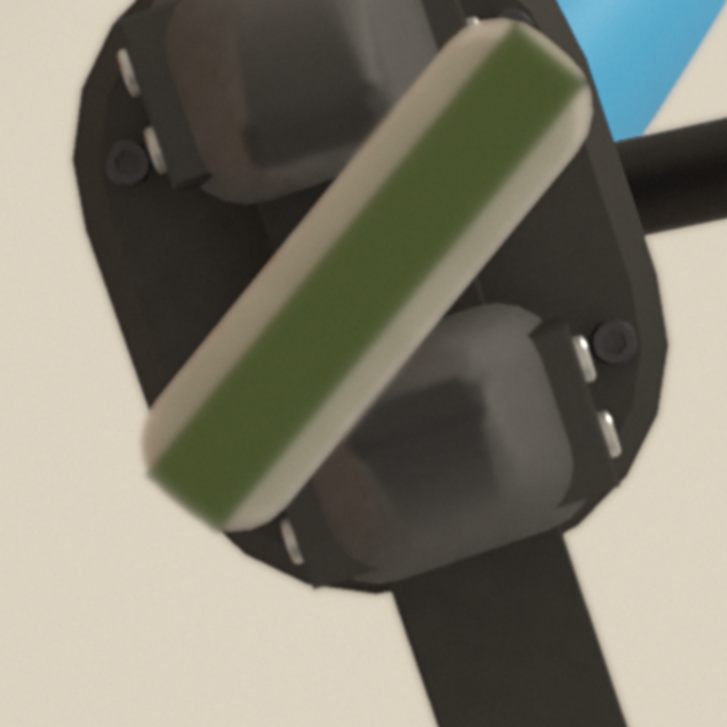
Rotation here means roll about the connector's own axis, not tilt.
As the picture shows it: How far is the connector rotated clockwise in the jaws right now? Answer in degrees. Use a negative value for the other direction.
-32
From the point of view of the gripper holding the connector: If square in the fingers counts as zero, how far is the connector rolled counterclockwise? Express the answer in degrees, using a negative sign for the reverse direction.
-32
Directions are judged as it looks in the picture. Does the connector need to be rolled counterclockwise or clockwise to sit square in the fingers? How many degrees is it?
Clockwise, 32 deg
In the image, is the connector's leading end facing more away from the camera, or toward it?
Toward
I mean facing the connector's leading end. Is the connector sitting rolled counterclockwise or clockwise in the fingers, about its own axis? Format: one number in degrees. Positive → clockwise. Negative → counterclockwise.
-32
